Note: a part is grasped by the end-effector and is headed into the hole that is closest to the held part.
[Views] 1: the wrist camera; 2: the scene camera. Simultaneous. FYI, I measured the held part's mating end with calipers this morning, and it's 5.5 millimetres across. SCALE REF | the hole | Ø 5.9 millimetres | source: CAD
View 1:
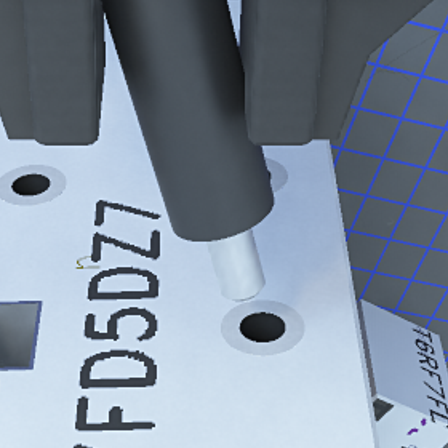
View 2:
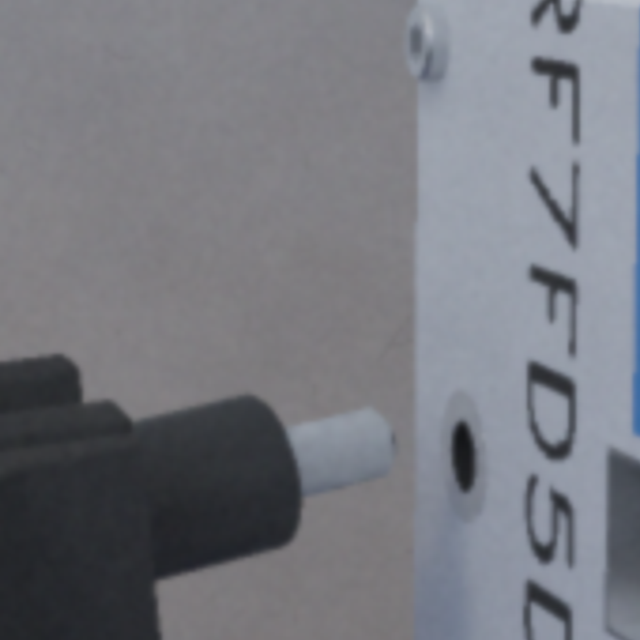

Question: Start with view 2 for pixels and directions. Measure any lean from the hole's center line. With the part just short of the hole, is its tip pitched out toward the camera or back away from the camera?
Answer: Back away from the camera
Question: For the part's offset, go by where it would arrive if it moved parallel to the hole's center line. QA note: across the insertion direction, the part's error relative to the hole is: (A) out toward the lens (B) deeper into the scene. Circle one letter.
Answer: A
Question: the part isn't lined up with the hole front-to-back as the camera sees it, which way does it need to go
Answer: back, away from the camera
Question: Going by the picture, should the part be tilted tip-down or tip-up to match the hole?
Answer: tip-down
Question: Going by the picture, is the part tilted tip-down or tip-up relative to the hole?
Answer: tip-up
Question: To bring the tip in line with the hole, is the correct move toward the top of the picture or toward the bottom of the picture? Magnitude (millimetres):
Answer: down, 2 mm
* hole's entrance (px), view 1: (262, 327)
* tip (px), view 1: (244, 292)
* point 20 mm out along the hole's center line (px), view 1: (266, 192)
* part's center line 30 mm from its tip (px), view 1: (177, 49)
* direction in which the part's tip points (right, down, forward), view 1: [0.28, 0.71, 0.64]
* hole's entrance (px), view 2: (463, 456)
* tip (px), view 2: (383, 440)
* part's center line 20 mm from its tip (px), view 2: (157, 497)
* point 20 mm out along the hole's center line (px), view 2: (221, 471)
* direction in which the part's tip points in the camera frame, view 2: [0.86, -0.18, 0.47]
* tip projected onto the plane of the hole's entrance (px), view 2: (474, 435)
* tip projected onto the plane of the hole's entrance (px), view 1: (244, 339)
